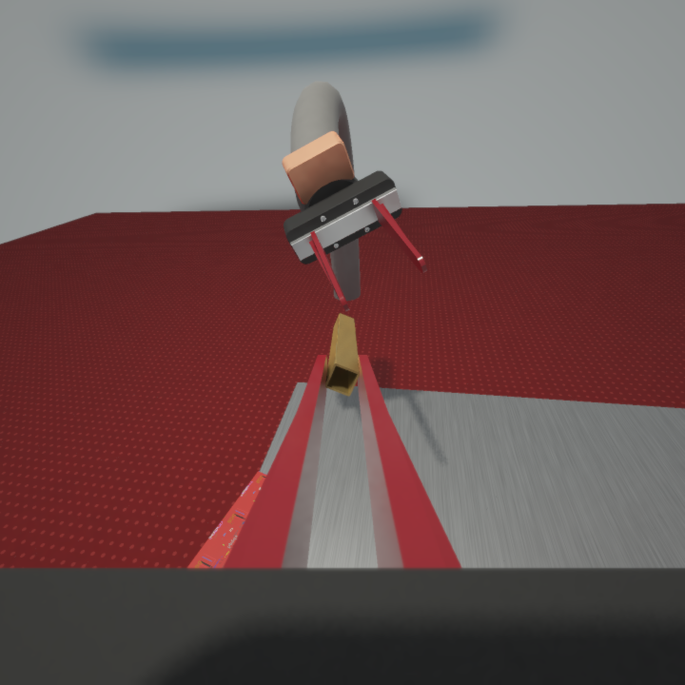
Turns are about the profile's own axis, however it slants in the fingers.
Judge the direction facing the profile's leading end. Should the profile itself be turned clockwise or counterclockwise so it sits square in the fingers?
clockwise
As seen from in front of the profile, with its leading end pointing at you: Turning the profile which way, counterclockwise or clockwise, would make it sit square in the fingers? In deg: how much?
clockwise, 22°
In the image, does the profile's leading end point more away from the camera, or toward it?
away
